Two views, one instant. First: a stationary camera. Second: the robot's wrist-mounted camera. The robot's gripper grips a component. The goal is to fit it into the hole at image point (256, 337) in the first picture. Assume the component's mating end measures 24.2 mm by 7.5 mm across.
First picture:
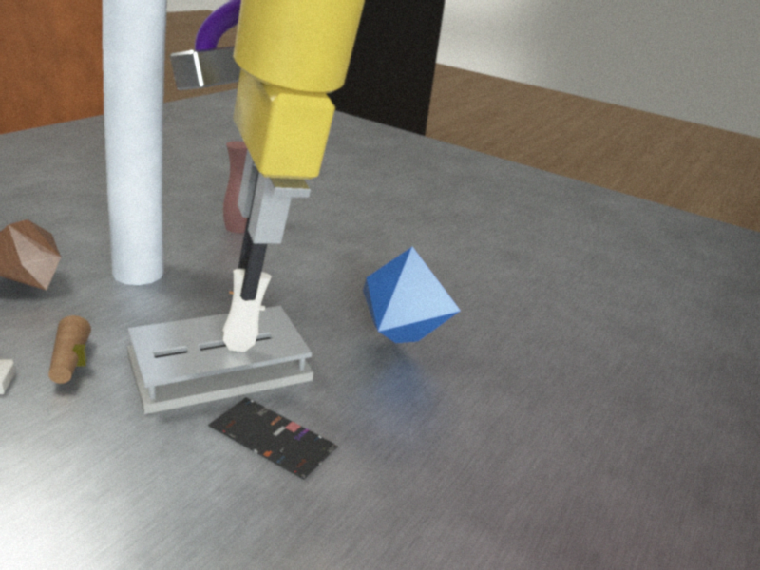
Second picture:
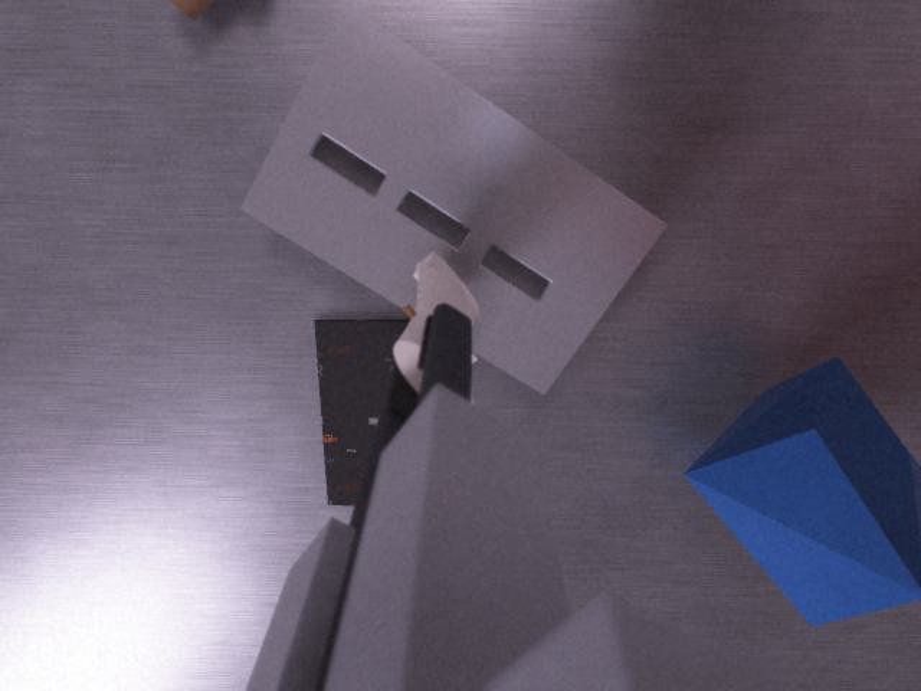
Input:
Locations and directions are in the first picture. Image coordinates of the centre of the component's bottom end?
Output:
(237, 349)

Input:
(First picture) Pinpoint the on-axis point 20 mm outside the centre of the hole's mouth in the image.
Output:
(257, 316)

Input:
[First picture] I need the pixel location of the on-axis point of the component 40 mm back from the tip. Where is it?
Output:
(245, 310)

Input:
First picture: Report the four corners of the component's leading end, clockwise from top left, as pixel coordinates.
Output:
(229, 346), (244, 348), (244, 351), (229, 349)

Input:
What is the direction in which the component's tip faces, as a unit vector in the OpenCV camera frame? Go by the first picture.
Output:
[-0.27, 0.78, 0.56]

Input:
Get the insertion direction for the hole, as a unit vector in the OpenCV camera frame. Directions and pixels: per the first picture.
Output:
[-0.11, 0.87, 0.48]

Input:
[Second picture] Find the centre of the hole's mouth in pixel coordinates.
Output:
(515, 273)

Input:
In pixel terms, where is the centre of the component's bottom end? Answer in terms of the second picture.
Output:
(449, 274)

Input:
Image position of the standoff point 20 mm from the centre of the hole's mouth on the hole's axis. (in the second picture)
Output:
(521, 282)

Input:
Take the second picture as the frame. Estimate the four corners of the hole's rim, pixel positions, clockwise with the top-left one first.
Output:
(493, 244), (551, 282), (538, 301), (480, 264)

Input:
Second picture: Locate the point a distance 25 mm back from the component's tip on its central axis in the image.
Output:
(445, 301)

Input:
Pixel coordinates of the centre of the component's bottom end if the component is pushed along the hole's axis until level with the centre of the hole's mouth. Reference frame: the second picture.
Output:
(449, 273)

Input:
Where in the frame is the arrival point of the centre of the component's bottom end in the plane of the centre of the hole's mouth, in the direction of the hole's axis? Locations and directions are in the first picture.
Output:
(237, 350)

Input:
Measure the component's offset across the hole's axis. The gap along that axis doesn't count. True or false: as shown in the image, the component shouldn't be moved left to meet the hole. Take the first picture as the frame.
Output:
True

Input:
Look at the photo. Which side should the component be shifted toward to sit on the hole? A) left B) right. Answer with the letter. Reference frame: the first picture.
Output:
B

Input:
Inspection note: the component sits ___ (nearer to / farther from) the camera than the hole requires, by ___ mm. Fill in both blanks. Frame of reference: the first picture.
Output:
Nearer to, 18 mm

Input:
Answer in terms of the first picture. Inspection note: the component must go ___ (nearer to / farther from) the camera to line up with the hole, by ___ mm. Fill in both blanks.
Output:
Farther from, 18 mm

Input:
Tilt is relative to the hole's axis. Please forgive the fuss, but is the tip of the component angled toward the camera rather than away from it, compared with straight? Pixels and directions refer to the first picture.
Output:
No

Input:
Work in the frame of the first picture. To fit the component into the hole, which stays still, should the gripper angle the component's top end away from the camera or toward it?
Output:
Angle the top end 8 degrees away from the camera.

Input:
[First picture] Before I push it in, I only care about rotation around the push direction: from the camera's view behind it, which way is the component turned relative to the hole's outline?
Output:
Clockwise

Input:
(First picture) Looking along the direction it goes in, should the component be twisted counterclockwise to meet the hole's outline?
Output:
Yes.

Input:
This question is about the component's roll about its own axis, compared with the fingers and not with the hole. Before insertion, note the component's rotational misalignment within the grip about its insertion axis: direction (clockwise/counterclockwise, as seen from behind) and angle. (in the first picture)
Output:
Clockwise, 16°

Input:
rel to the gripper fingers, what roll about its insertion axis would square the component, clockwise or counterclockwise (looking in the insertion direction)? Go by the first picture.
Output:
counterclockwise

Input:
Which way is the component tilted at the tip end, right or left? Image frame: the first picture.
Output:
Left
